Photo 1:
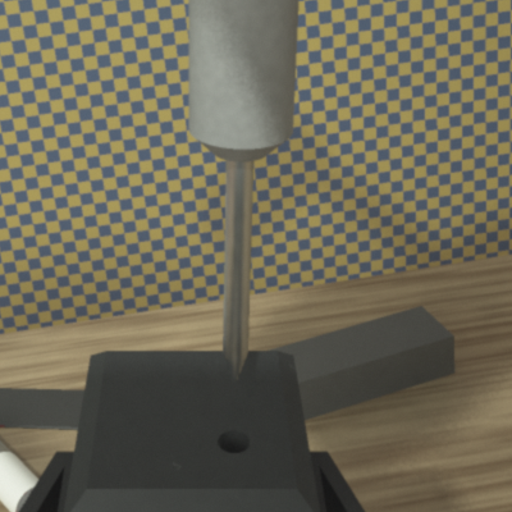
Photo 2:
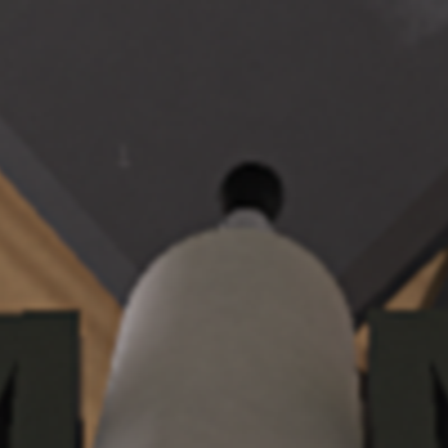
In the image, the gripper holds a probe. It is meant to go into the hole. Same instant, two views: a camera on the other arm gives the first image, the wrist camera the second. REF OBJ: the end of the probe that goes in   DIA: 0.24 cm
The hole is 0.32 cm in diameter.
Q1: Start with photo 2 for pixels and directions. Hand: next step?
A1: It's lined up and straight, so guide it straight in.

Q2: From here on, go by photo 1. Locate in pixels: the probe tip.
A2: [234, 382]

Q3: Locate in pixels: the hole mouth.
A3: [234, 441]

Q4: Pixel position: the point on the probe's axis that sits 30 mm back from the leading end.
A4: [241, 80]

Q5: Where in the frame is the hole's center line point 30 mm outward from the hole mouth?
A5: [239, 158]

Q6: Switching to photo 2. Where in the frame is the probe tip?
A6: [247, 223]

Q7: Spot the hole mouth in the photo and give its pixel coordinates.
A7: [251, 195]

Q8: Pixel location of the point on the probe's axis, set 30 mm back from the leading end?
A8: [235, 376]

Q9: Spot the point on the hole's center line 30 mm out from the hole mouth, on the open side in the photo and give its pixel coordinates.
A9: [235, 335]

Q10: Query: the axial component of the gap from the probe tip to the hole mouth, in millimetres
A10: 7 mm

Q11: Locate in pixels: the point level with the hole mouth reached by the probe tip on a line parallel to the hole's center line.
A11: [250, 195]

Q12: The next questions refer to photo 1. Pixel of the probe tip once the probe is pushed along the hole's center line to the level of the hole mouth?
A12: [233, 442]

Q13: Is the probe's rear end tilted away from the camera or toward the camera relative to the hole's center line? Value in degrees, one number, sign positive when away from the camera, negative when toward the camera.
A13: 0
